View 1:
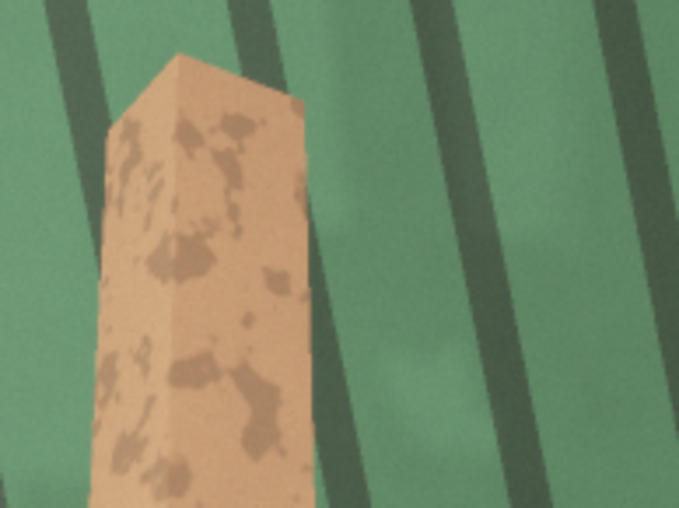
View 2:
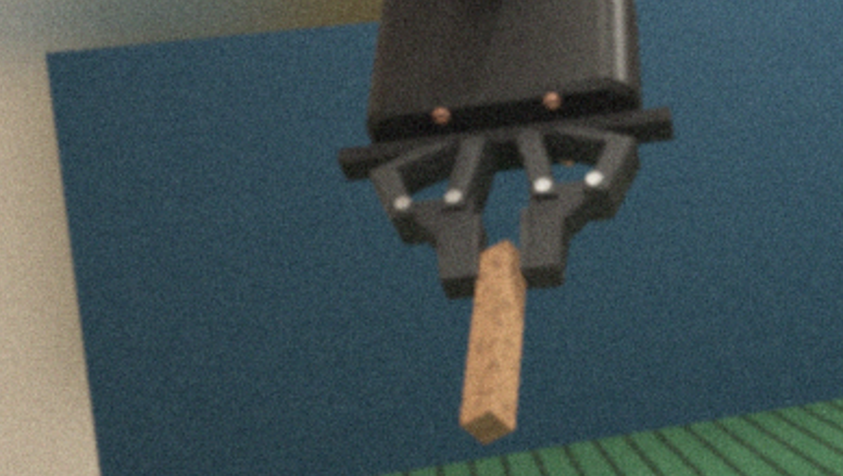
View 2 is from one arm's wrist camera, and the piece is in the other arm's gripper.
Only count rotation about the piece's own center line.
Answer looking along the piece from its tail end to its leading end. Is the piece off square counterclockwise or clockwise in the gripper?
Clockwise
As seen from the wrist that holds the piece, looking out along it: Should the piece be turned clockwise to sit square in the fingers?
No
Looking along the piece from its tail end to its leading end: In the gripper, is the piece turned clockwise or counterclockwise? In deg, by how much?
Clockwise, 26°
